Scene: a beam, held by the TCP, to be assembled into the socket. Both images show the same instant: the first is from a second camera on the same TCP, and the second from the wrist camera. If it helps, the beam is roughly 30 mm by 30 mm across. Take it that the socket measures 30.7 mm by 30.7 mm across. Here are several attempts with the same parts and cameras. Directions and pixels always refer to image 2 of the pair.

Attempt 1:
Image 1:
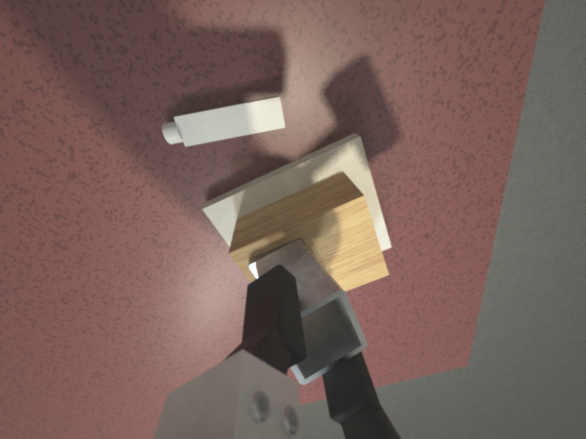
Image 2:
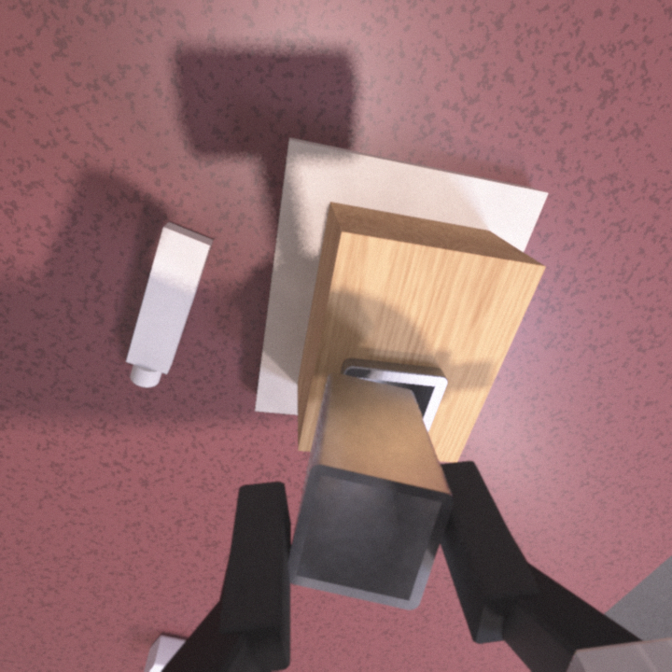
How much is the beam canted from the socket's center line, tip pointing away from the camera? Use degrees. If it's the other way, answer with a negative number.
17
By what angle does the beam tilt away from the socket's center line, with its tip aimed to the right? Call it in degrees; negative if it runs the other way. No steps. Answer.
4
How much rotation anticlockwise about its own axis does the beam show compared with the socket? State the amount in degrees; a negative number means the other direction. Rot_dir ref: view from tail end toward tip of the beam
-2
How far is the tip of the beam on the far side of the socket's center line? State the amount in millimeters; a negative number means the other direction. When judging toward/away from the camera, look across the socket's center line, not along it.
-9.9

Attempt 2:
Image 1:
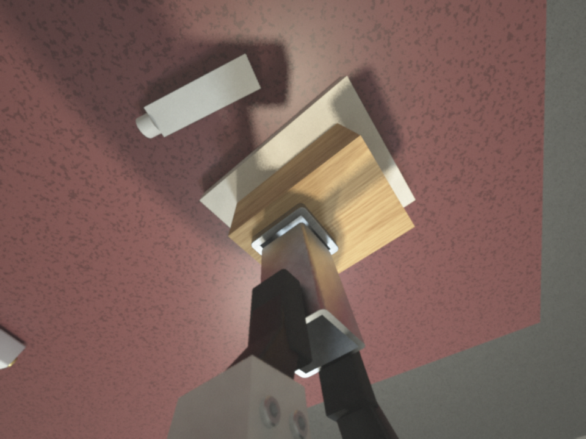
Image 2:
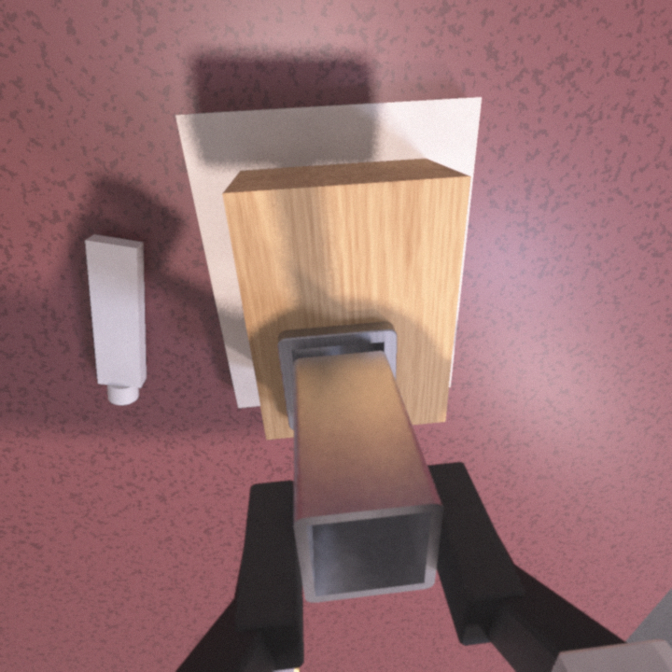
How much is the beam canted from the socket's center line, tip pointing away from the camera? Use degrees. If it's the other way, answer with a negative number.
0
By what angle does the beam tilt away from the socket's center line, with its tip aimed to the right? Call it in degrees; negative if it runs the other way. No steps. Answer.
0
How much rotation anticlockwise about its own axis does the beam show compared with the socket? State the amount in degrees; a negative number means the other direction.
0
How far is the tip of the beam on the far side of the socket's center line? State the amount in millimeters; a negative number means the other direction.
0.0

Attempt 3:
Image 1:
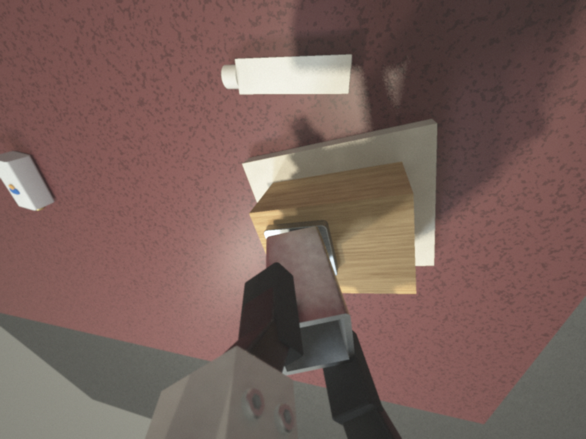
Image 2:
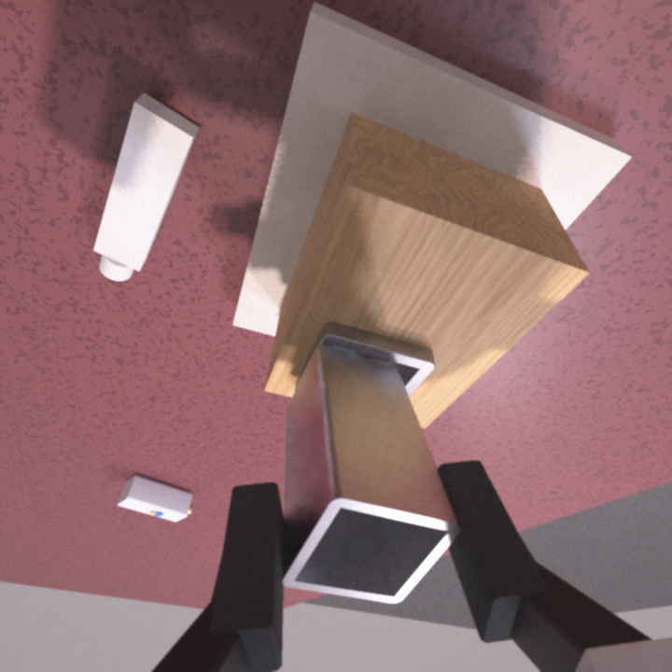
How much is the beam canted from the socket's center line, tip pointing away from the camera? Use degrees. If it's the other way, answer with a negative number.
18
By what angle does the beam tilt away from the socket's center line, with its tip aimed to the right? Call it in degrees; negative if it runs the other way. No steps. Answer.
-8
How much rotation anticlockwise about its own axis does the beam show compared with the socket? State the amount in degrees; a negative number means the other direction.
-5
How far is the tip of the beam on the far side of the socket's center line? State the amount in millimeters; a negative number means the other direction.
-3.3

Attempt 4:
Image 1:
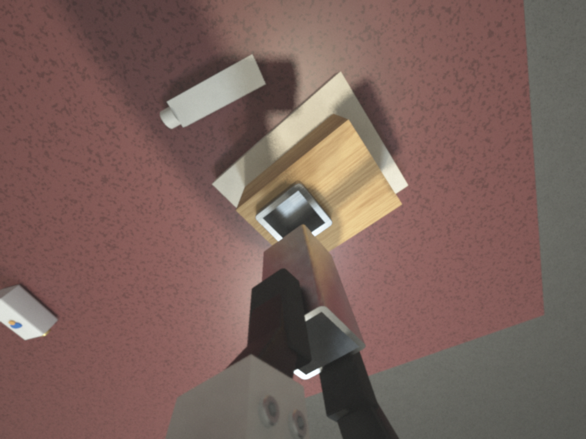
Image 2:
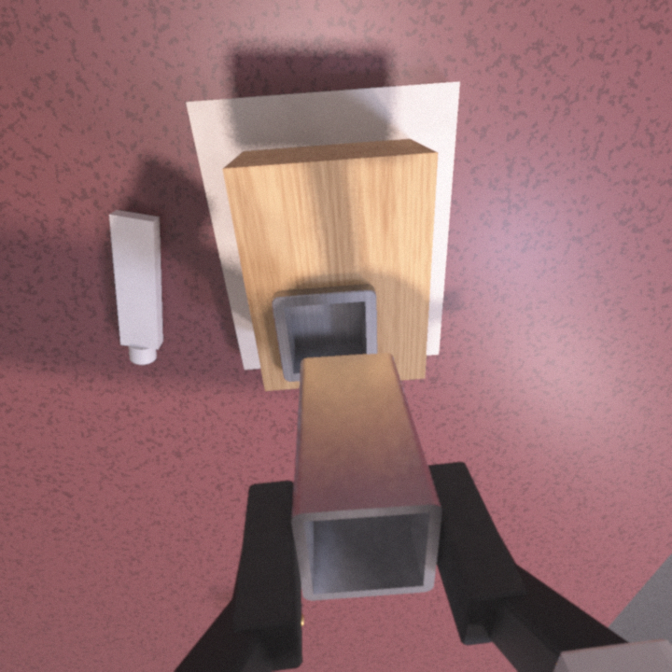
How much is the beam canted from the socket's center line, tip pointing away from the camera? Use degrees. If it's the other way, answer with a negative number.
2
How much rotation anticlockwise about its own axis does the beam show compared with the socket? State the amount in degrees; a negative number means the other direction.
-1
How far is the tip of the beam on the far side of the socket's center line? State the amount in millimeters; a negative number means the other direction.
3.8

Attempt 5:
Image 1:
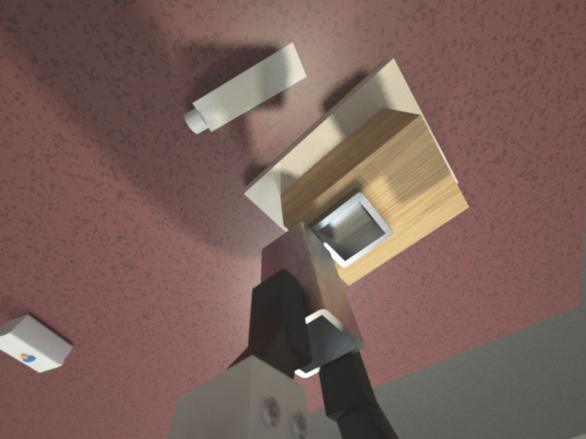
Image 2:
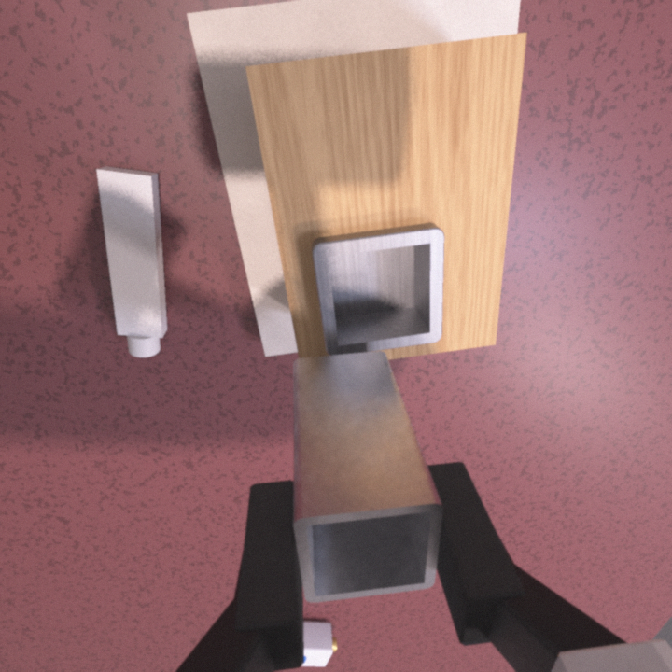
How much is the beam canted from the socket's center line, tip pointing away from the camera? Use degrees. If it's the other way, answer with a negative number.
0
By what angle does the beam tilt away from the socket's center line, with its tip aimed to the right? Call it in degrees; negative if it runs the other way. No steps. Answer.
0
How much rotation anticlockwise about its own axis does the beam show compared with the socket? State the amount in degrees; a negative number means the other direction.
-3
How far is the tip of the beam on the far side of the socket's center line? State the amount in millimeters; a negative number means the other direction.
27.1

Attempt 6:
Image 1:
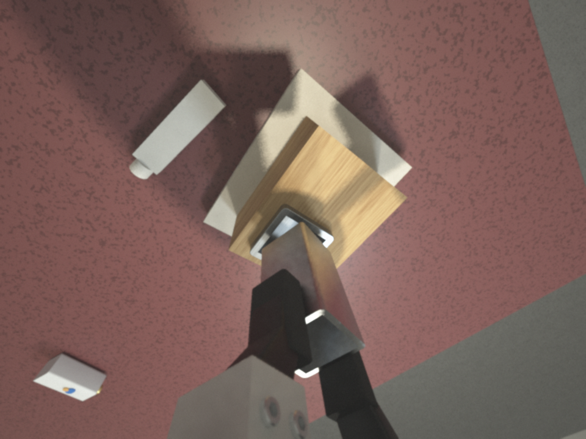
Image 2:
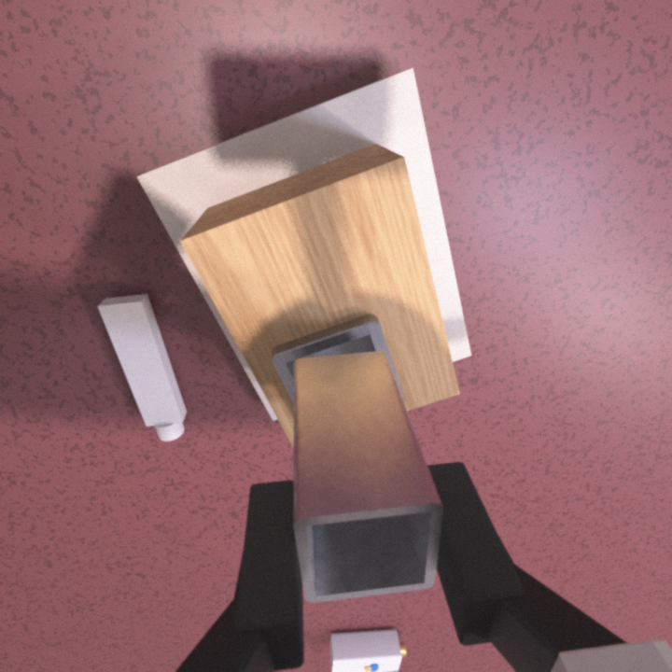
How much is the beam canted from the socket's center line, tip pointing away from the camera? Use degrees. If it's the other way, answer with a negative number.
0
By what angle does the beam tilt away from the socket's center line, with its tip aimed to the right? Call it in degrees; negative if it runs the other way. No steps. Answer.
0
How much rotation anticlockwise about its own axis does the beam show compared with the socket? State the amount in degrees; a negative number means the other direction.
-16
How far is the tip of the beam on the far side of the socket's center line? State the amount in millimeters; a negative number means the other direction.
-3.1
